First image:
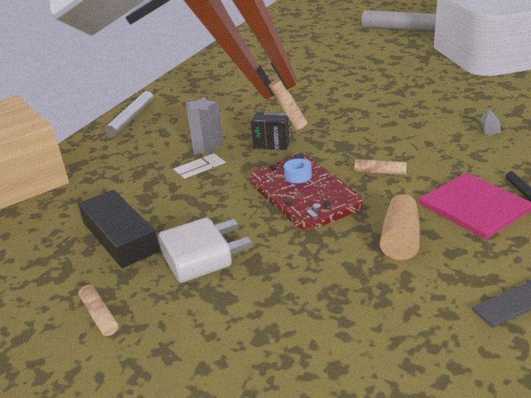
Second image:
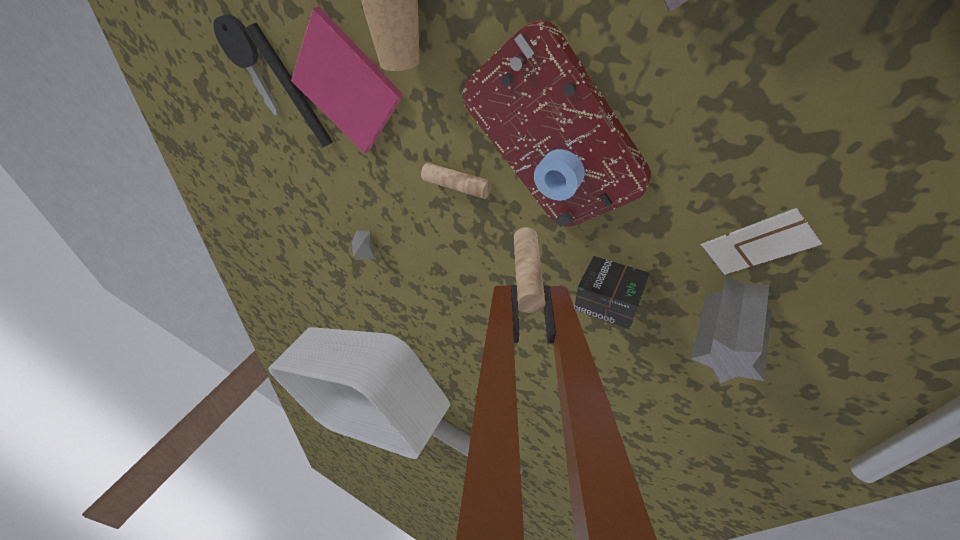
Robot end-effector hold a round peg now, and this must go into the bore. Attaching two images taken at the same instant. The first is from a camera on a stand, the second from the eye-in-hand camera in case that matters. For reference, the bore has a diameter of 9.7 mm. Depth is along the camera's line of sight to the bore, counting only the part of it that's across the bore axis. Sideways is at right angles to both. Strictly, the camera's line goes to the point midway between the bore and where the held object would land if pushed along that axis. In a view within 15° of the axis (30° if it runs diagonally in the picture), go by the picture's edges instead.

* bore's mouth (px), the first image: [297, 165]
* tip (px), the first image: [301, 125]
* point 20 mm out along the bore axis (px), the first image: [296, 140]
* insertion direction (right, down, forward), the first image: [0.07, 0.84, 0.55]
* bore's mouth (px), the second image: [555, 180]
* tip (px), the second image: [525, 236]
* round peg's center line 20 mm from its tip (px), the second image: [528, 270]
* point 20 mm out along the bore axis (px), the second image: [536, 206]
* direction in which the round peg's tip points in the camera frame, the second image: [0.02, -0.68, 0.73]
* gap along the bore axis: 25.8 mm
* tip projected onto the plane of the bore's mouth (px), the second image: [549, 202]
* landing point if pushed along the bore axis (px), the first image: [302, 157]
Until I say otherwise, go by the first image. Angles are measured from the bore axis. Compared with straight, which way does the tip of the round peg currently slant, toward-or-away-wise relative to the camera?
Toward the camera
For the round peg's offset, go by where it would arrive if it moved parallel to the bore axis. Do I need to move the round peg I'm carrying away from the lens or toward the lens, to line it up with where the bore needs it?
I need to move it toward the lens.
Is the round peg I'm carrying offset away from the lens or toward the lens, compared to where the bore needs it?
It's offset away from the lens.
